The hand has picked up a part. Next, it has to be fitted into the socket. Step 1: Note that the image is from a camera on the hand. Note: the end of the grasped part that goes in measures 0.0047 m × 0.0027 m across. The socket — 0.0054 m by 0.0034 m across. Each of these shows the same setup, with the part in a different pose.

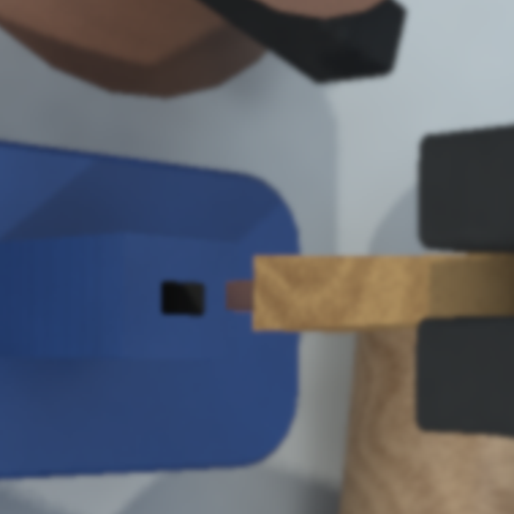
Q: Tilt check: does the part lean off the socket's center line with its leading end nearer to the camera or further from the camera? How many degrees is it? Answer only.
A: 0°
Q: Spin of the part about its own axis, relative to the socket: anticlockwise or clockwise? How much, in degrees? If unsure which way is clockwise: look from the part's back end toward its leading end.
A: 0°
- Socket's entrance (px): x=182, y=298
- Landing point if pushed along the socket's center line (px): x=182, y=298
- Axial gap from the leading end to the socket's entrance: 9.2 mm

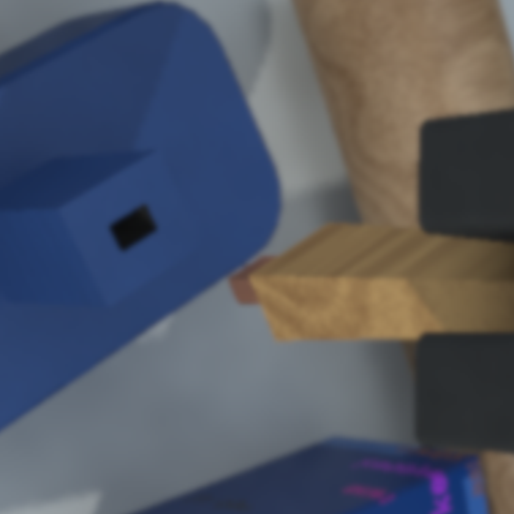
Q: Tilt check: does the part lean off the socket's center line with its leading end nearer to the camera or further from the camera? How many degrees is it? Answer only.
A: 3° nearer
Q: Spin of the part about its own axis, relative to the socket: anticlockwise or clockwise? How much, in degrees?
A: 2° clockwise
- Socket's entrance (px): x=133, y=227
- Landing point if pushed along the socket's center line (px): x=100, y=275
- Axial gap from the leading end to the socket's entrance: 26.4 mm

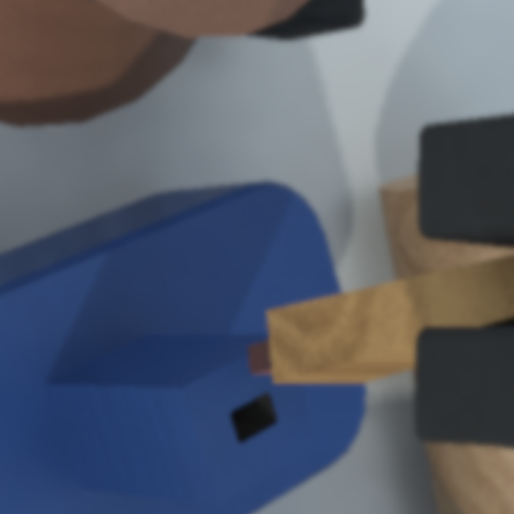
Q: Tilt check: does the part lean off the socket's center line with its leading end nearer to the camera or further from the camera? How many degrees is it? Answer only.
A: 5° further
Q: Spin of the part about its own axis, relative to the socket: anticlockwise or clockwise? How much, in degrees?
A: 23° clockwise
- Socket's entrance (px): x=254, y=417
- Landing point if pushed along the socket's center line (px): x=250, y=360
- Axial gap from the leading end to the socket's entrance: 2.6 mm

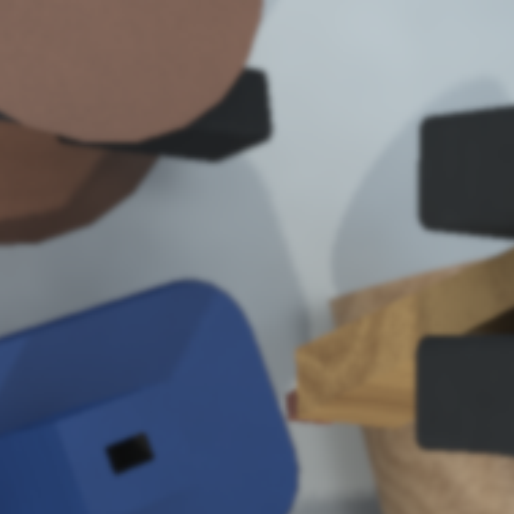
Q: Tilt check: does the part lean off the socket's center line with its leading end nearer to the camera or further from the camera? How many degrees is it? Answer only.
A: 3° further
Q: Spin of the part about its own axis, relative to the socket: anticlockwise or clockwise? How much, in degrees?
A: 25° clockwise
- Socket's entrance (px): x=130, y=453
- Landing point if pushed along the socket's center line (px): x=160, y=442
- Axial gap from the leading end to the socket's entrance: 28.0 mm

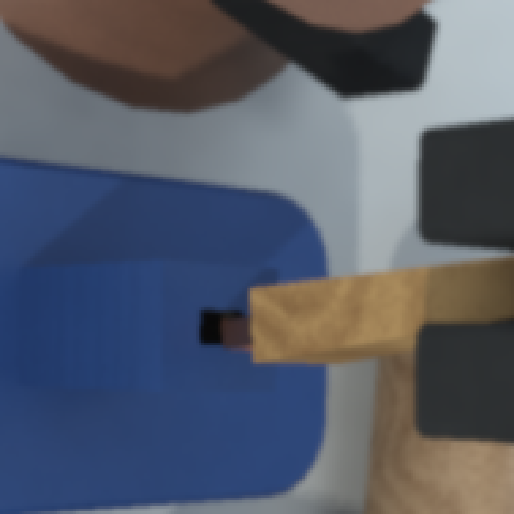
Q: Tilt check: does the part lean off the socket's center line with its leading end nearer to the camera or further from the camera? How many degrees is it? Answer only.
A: 0°
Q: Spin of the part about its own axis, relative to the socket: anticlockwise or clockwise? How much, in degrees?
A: 0°
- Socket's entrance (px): x=221, y=327
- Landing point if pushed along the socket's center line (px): x=231, y=335
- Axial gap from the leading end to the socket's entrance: 1.4 mm

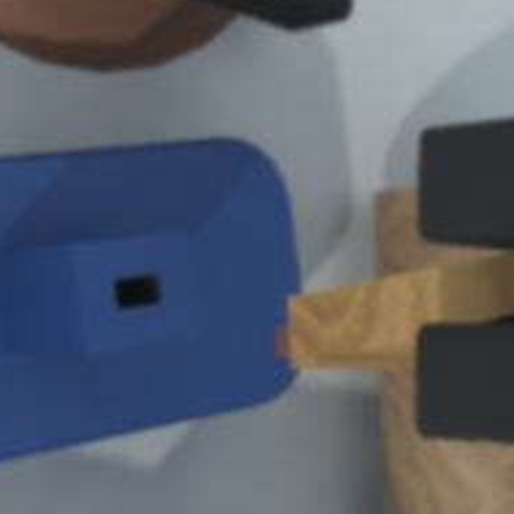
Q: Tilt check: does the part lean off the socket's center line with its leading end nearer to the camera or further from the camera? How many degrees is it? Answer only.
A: 2° further
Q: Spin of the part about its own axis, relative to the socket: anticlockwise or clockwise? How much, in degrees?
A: 11° clockwise
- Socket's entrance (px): x=137, y=291
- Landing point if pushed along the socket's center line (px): x=157, y=339
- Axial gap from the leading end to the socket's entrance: 27.6 mm
